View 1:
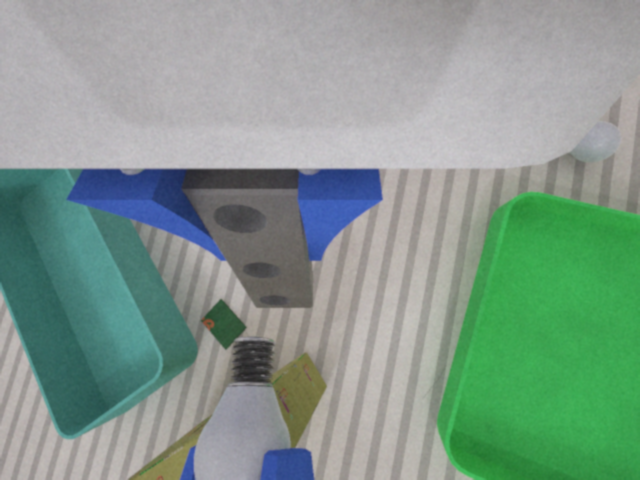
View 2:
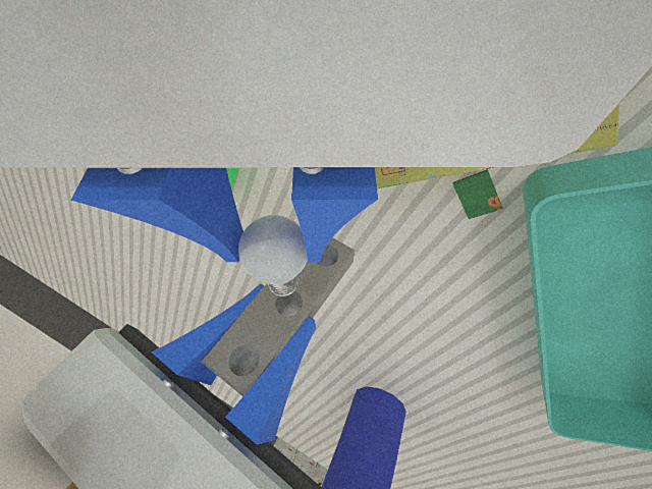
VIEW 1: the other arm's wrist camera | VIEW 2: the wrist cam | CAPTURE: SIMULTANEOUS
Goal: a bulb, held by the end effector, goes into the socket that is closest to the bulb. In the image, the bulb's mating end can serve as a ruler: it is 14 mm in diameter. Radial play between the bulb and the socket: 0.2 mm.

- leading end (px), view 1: (255, 340)
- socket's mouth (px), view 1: (262, 270)
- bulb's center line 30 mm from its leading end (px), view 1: (244, 450)
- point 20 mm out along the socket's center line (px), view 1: (256, 325)
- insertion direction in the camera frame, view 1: [0.00, -0.87, 0.50]
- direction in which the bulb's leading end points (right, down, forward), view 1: [0.00, -0.87, 0.49]
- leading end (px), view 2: (283, 283)
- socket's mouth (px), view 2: (288, 302)
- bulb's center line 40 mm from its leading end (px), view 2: (270, 235)
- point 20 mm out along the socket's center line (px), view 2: (284, 287)
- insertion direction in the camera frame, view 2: [-0.01, 0.53, 0.85]
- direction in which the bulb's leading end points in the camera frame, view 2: [-0.01, 0.54, 0.84]
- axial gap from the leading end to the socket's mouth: 25.0 mm
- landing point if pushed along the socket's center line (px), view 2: (288, 302)
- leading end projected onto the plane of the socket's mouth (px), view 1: (262, 270)
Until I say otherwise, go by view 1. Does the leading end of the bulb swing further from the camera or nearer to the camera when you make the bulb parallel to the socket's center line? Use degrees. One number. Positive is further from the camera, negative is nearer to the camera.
0
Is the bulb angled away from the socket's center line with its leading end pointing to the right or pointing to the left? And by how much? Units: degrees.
0°
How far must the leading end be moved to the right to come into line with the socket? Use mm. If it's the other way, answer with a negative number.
0.0
